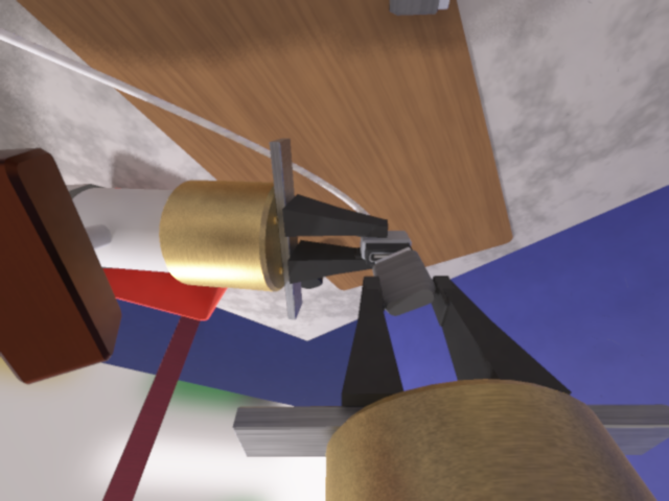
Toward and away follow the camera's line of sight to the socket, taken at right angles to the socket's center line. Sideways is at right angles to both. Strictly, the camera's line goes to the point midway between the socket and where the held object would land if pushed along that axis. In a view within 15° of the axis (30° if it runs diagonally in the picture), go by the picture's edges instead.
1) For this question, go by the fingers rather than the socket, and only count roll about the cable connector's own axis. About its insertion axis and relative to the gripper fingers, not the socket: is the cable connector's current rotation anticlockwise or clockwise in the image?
anticlockwise
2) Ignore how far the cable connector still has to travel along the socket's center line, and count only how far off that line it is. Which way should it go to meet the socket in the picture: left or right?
Left
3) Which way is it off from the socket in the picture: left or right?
Right
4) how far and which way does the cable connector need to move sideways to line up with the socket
2.1 mm left
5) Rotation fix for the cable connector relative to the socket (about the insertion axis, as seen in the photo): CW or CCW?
CW
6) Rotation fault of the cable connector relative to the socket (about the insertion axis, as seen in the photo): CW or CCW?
CCW
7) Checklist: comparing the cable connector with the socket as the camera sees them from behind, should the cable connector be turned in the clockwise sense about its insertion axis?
Yes
